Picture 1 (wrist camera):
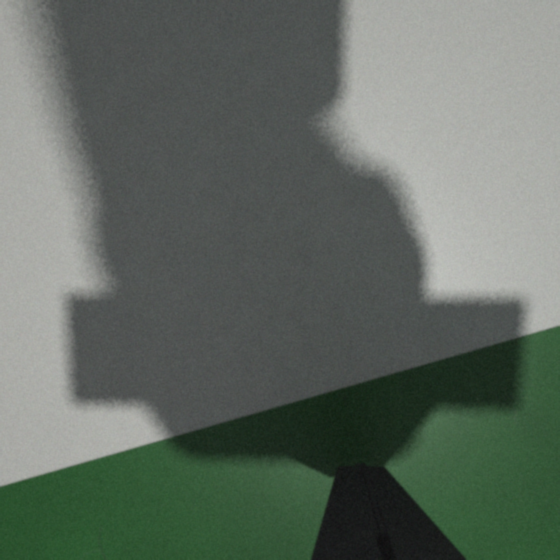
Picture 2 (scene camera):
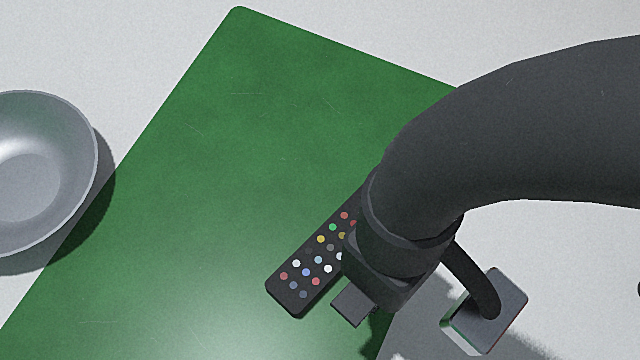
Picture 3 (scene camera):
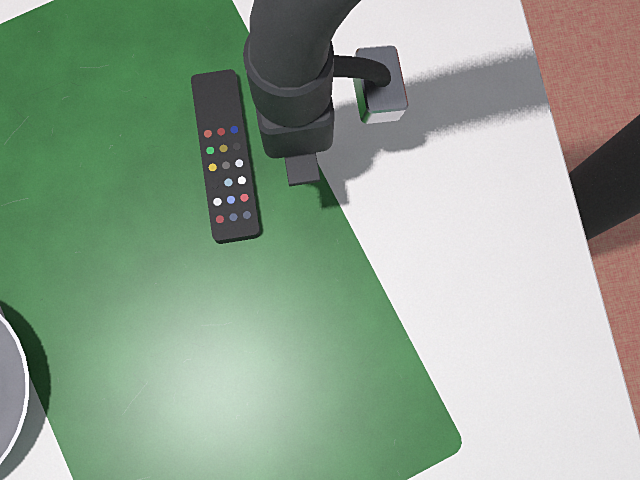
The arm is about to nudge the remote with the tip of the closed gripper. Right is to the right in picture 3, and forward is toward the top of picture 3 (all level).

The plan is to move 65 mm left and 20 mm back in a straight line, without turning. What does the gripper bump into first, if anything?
The remote
